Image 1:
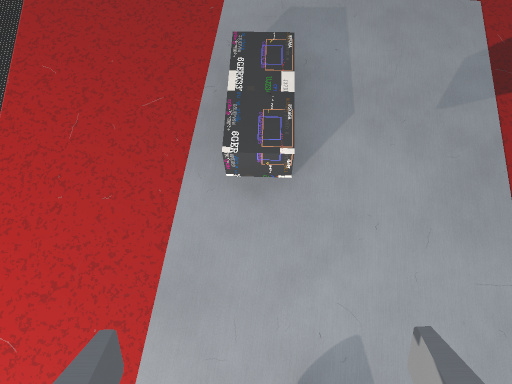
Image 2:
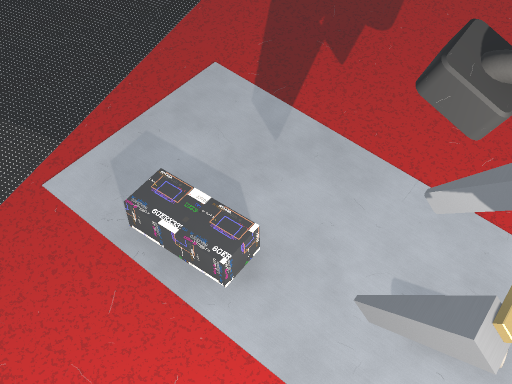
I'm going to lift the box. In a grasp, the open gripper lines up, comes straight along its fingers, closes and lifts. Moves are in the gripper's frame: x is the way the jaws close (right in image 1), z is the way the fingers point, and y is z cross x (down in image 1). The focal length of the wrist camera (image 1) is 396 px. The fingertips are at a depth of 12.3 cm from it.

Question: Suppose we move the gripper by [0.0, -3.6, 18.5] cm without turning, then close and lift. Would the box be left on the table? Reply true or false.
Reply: false
